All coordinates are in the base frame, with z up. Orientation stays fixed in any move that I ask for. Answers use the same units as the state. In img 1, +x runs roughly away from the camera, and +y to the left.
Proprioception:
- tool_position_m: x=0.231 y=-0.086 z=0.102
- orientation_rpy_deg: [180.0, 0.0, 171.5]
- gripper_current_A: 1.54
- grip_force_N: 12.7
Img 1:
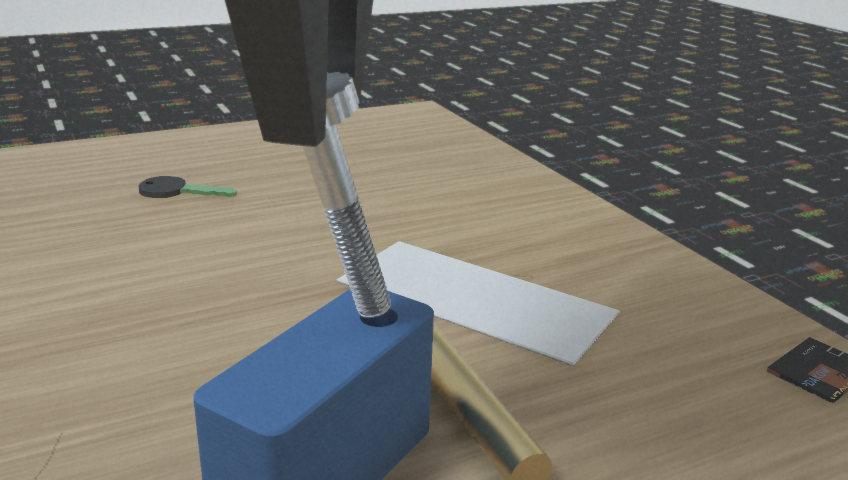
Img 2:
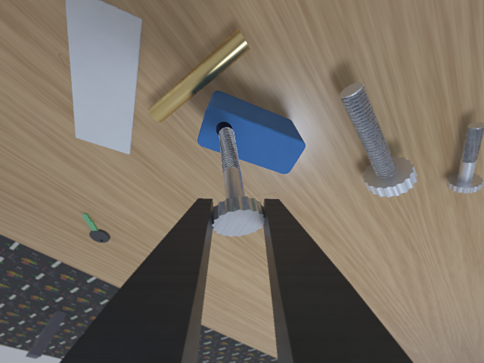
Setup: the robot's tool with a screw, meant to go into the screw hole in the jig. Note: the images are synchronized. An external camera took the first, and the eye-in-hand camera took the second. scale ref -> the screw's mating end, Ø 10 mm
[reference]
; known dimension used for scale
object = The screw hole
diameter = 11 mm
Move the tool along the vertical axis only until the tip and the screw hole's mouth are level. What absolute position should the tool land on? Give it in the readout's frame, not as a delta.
x=0.231 y=-0.086 z=0.098
